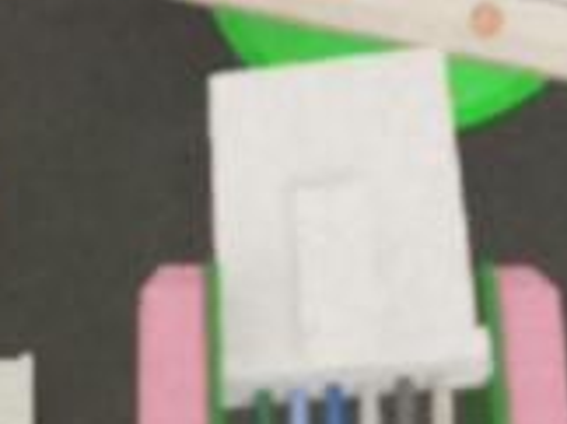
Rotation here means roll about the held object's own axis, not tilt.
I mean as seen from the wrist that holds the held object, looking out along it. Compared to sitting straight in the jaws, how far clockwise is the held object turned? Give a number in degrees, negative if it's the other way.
-15

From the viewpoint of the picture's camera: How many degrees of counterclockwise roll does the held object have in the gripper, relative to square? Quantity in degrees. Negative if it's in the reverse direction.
+15

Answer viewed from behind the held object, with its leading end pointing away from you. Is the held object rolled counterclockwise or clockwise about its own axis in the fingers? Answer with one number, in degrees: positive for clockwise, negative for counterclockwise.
-15

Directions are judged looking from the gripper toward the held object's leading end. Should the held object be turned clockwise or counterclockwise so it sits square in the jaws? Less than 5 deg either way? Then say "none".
Clockwise
